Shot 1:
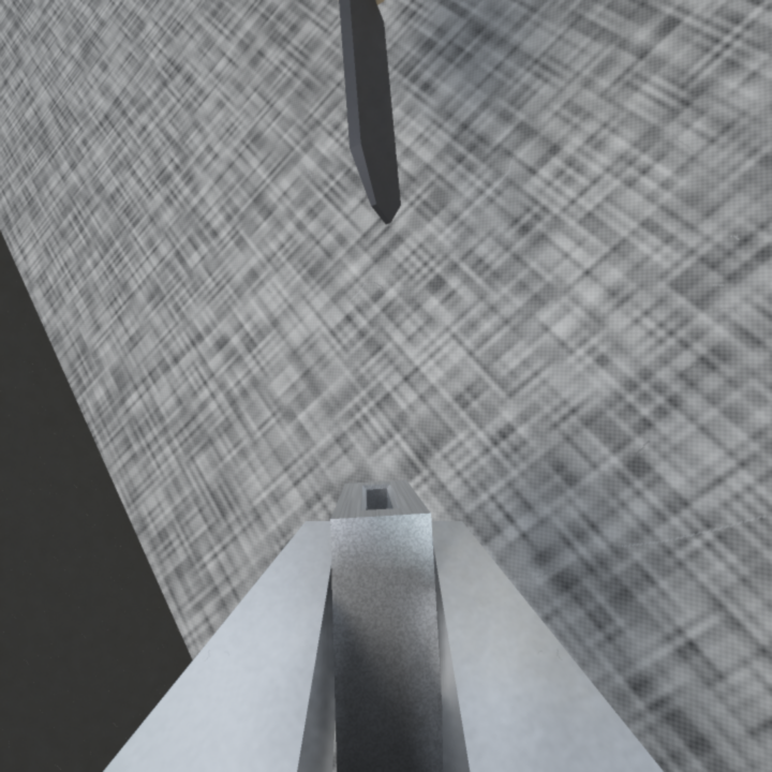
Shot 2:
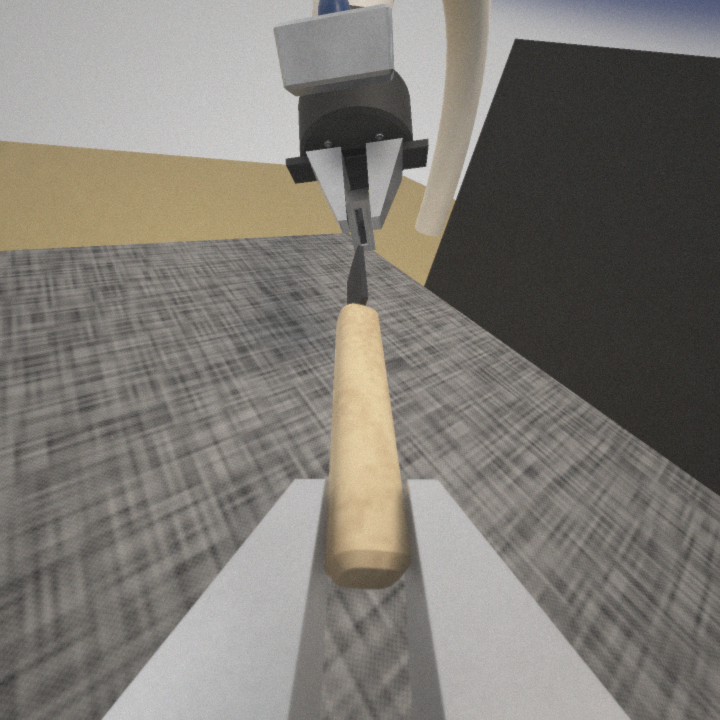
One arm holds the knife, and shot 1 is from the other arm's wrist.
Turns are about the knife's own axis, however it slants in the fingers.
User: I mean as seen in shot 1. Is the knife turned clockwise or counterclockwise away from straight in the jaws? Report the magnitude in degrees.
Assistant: 18 degrees counterclockwise
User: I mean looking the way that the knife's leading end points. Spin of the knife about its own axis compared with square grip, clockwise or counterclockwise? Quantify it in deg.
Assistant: 18 degrees clockwise
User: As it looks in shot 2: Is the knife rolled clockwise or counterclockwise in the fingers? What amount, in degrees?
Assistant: 18 degrees clockwise
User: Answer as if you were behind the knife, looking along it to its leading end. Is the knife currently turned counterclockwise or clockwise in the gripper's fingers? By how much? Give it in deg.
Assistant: 18 degrees clockwise
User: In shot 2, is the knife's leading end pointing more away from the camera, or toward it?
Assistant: Away
